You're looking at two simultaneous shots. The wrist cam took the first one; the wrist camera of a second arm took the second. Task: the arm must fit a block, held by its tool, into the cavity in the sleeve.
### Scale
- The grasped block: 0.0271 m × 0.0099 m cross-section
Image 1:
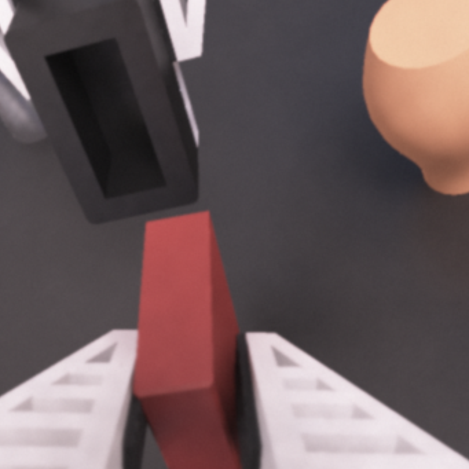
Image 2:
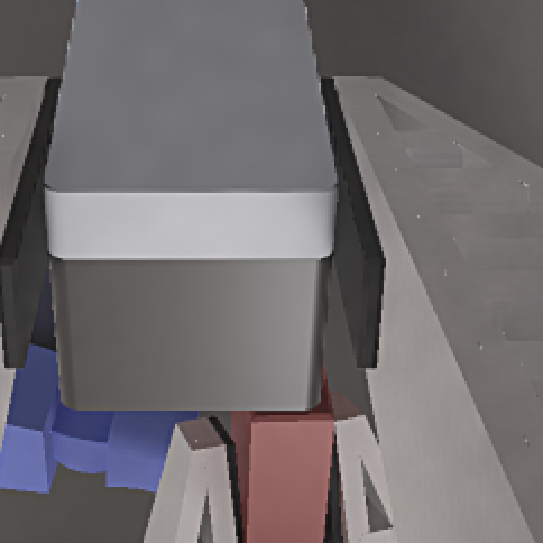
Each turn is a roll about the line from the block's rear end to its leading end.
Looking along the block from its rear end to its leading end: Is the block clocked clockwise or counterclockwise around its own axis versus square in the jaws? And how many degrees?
13 degrees counterclockwise
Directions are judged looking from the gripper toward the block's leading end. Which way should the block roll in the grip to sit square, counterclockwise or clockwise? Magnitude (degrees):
13 degrees clockwise
